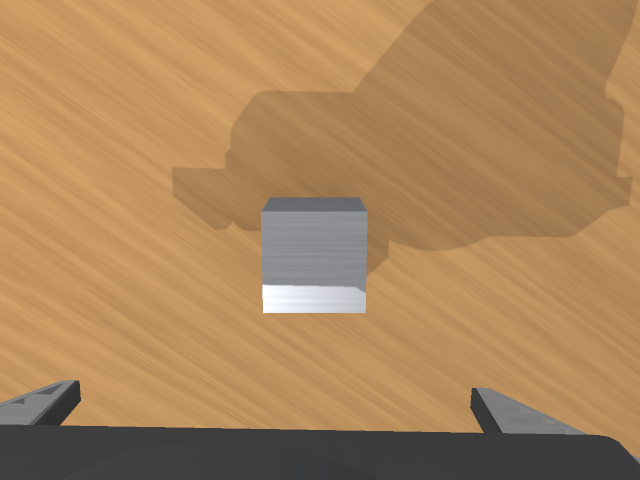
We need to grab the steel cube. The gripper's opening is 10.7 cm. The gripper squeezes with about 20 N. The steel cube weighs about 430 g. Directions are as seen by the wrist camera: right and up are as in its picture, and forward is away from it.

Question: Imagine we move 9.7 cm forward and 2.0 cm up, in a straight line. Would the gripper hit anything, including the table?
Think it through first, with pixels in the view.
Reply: Path of the gripper's tip: (276, 394) to (292, 288)
Height above the table: 9.2 cm to -0.7 cm
After 9.4 cm, a finger hits the table at (416, 289).
Answer: Yes.
